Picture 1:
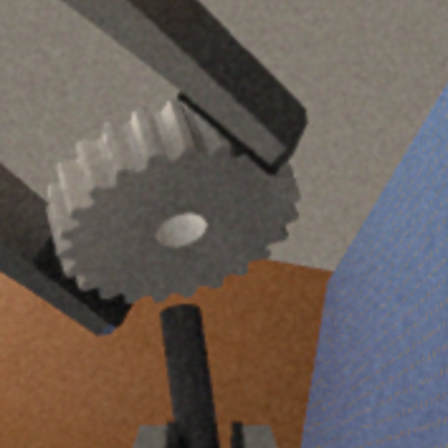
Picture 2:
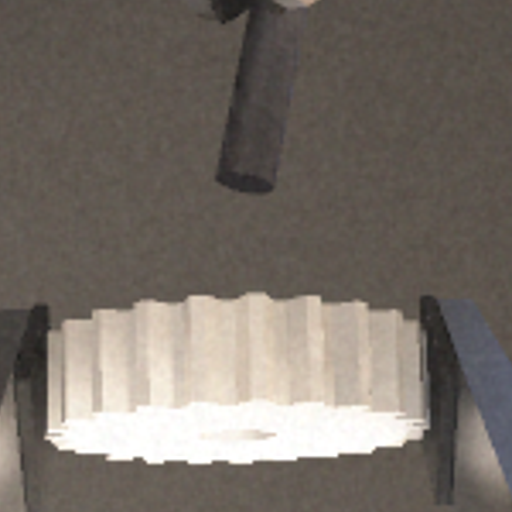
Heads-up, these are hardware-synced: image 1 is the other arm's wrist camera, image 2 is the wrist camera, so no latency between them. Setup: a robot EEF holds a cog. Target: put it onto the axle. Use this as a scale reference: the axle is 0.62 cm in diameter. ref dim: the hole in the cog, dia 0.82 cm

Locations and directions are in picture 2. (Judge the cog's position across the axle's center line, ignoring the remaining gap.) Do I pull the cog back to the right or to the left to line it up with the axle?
left
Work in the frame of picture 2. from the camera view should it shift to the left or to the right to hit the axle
to the left
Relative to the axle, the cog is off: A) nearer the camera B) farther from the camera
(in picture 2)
B
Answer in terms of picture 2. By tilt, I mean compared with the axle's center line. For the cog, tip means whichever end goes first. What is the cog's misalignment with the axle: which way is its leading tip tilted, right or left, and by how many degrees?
Left, 12 degrees
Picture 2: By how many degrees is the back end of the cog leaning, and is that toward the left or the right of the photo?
12°, toward the right.
